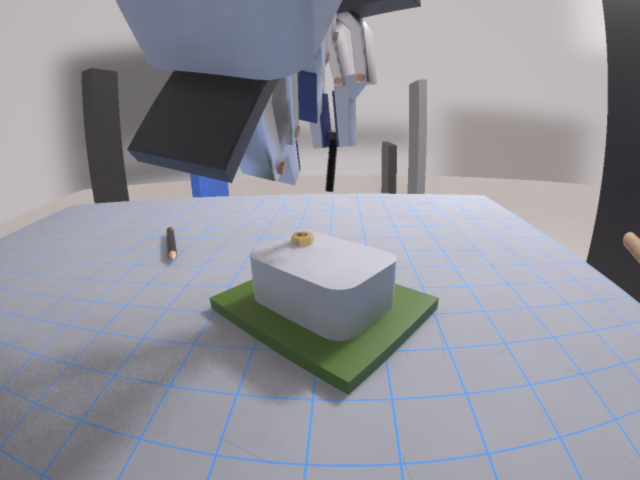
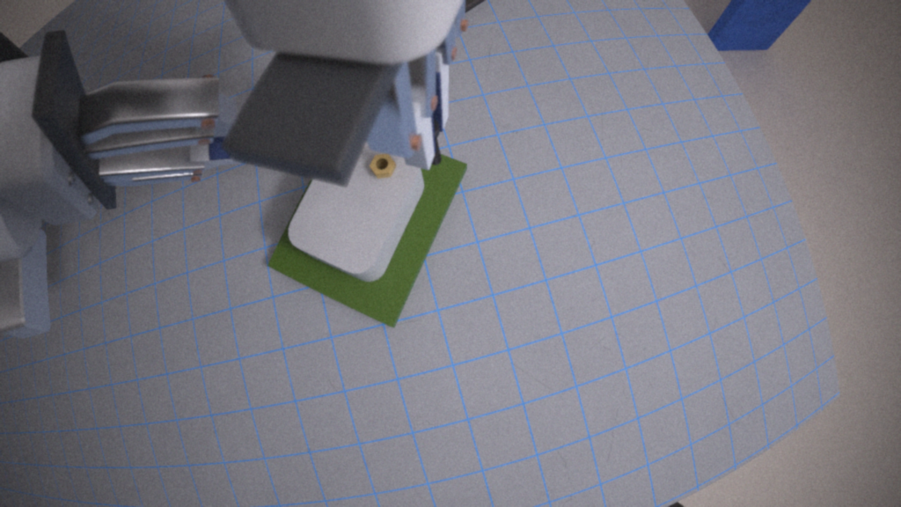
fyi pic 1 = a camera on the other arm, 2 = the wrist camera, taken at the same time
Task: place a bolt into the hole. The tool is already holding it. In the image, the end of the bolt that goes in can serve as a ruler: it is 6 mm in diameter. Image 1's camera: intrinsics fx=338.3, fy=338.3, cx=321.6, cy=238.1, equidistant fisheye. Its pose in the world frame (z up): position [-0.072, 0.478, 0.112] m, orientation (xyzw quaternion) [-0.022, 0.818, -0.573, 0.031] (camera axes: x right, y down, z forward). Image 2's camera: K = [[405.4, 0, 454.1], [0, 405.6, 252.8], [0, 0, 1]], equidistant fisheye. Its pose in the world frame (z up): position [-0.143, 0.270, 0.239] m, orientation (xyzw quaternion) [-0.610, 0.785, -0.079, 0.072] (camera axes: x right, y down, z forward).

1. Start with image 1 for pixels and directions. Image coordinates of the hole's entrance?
(302, 234)
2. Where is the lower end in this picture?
(329, 190)
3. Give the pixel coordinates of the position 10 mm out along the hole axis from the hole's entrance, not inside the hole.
(301, 218)
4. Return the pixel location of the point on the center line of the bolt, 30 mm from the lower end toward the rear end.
(333, 145)
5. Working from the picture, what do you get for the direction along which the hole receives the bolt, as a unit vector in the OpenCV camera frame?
[0.02, 0.94, 0.34]
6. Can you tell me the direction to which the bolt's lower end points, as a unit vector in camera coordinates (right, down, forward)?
[-0.08, 0.92, 0.39]
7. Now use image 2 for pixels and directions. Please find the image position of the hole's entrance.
(382, 163)
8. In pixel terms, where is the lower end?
(435, 159)
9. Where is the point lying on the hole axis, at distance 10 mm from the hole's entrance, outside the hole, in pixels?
(378, 155)
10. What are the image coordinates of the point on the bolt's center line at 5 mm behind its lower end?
(434, 156)
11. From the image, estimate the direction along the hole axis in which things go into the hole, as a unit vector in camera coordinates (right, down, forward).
[0.02, 0.21, 0.98]
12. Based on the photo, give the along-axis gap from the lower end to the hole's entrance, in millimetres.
21.0 mm
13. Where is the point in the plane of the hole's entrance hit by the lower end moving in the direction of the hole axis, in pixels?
(437, 176)
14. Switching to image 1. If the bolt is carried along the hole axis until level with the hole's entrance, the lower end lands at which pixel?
(329, 221)
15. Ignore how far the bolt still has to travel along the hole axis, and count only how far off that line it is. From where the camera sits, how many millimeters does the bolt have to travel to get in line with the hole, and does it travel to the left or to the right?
17.8 mm, to the left
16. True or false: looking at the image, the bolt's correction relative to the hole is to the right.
False
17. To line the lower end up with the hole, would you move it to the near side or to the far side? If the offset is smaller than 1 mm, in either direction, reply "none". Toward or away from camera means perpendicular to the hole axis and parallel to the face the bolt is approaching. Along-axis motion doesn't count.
near side
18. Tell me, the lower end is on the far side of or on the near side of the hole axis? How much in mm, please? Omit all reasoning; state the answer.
far side, 25.4 mm
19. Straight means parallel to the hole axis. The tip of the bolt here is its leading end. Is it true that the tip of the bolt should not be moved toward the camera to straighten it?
No
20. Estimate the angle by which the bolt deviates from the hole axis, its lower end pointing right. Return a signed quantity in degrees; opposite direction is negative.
-5.6
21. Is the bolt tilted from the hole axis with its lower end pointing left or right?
left
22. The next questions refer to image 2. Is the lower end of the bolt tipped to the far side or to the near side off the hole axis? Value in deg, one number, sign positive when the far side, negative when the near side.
5.8
